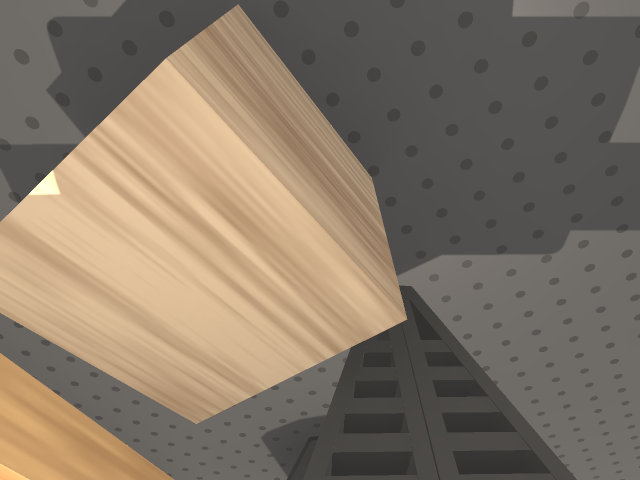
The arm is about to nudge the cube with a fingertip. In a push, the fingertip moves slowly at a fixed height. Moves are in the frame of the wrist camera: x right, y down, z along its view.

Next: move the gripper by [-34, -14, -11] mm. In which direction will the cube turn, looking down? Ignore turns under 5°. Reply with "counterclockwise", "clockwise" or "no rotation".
clockwise
